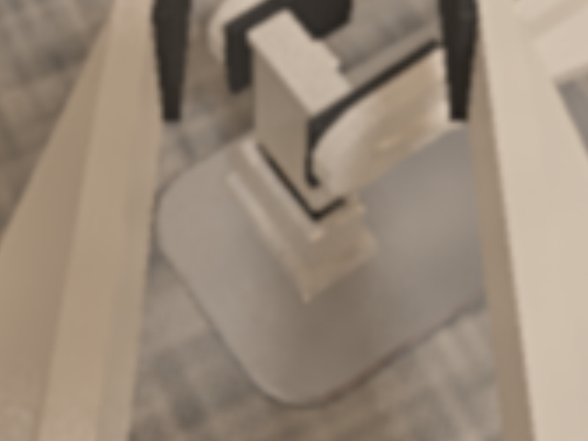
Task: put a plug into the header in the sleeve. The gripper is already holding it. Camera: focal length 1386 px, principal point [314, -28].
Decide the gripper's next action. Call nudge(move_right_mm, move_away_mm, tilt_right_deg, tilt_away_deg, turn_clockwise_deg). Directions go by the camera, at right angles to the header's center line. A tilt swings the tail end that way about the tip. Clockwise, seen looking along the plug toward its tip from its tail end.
nudge(0.0, 0.1, 0, 0, 0)
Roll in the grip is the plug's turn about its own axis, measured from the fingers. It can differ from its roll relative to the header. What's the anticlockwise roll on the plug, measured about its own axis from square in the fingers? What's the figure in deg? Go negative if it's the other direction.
-2
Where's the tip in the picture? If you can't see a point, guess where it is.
[300, 163]
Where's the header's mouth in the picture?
[300, 174]
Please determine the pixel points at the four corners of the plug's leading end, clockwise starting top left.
[254, 135], [287, 115], [347, 191], [314, 212]
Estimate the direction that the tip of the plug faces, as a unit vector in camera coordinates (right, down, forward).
[-0.02, 0.58, 0.81]
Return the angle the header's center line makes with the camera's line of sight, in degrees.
27
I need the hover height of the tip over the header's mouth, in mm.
4
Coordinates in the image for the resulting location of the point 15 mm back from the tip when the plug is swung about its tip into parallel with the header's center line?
[301, 116]
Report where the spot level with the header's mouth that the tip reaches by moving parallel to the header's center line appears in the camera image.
[300, 174]
